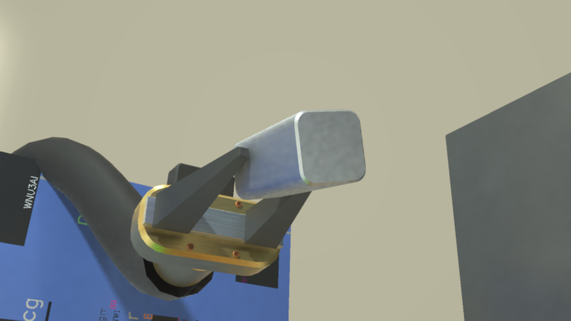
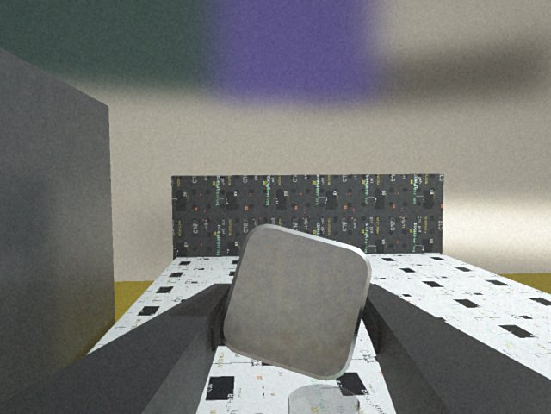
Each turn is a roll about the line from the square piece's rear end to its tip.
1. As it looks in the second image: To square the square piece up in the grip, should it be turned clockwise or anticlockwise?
Anticlockwise
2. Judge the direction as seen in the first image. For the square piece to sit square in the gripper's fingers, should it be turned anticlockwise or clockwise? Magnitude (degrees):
Clockwise, 16 degrees
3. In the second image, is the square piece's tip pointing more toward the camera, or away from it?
Away
